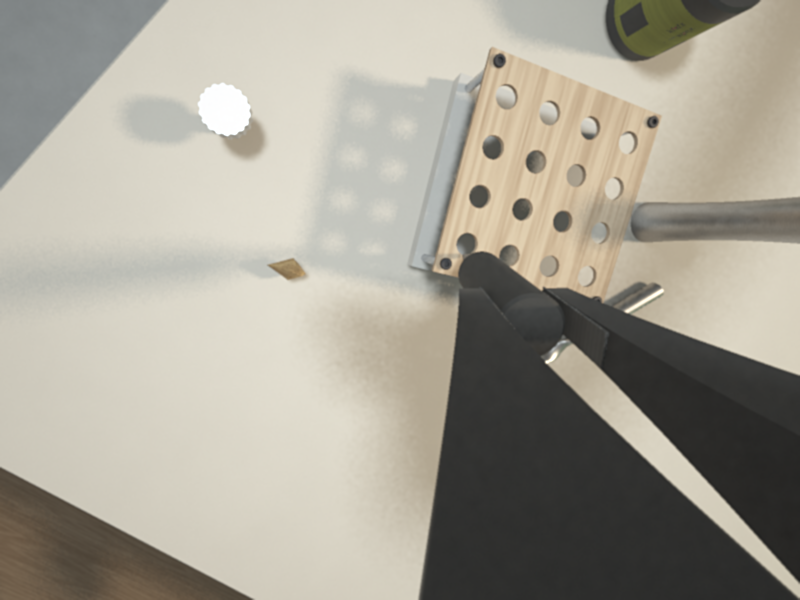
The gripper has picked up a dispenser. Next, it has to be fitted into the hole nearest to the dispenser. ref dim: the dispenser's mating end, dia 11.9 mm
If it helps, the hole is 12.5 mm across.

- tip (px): (464,255)
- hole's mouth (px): (467,244)
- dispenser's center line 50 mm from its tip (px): (484,277)
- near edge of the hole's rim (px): (456,242)
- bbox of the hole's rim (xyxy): [456, 232, 477, 255]
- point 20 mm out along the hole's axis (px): (482,246)
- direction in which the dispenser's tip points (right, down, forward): [-0.01, -0.28, 0.96]
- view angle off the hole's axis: 22°
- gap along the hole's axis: 1.7 mm
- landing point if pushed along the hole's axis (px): (463,255)
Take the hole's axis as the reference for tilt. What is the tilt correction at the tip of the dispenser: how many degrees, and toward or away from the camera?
10° toward the camera
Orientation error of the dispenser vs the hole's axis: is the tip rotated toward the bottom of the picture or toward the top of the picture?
up
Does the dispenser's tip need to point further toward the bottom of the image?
Yes
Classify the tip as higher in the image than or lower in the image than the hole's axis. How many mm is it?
lower, 6.3 mm
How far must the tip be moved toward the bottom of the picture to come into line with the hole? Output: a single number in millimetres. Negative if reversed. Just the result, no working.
-6.3
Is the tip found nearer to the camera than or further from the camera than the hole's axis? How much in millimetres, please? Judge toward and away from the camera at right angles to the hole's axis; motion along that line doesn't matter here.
nearer, 1.2 mm
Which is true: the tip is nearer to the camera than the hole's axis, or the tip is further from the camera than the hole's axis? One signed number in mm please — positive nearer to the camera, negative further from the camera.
1.2
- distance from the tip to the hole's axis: 6.4 mm
